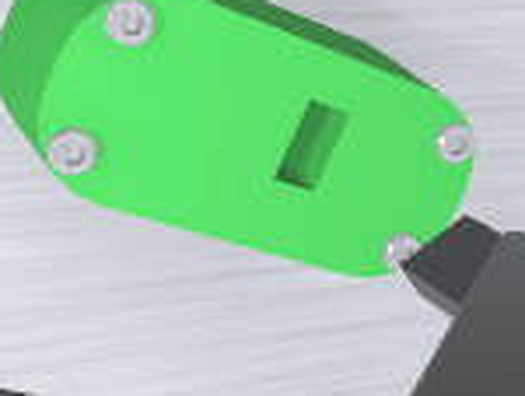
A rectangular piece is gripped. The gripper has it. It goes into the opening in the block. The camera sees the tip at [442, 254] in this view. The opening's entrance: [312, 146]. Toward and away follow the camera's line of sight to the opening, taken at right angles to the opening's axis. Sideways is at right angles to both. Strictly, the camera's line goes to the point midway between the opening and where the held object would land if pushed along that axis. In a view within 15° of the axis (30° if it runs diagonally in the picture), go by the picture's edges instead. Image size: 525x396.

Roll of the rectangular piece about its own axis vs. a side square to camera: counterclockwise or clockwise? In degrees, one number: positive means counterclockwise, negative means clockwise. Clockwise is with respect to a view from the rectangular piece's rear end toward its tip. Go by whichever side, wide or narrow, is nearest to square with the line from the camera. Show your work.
Across its tip, its midline runs from [409, 279] to [474, 229]
Square to the camera, that would run from [420, 290] to [464, 218]
So it's rolled about 23° clockwise
Final answer: -23
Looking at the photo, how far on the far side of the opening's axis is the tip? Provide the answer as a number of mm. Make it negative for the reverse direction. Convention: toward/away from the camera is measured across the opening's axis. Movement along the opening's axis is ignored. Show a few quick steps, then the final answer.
Tip at [442, 254], opening at [312, 146]
Gap along the axis ≈ 25.8 mm
Pushed straight in, it lands at [353, 175]
Its miss has a component of 49.9 px away from the camera
Scale that way ≈ 6.66 px/mm
Offset = 49.9 / 6.66 = 7.5 mm
Final answer: +7.5
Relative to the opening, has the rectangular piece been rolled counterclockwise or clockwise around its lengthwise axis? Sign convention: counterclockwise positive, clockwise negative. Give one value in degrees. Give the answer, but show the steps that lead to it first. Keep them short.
Across its tip, its midline runs from [409, 279] to [474, 229]
Matched to the opening, that would run from [426, 293] to [457, 215]
So it's rolled about 34° clockwise
Final answer: -34
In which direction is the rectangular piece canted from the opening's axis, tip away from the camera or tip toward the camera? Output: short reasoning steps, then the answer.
Tip at [442, 254]
10 mm back along its center line: [476, 275]
If it were straight, that would be at [482, 289]
The difference has a component of 13.0 px toward the camera
At about 6.87 px/mm, that's 13.0 / 6.87 = 1.9 mm
Its rear end leans asin(1.9 / 10) = 11° that way, so its tip points away from the camera
Final answer: away
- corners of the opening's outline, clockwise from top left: [310, 99], [350, 113], [313, 192], [273, 179]
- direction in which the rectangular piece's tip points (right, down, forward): [-0.49, -0.22, 0.84]
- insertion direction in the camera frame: [-0.55, -0.39, 0.74]
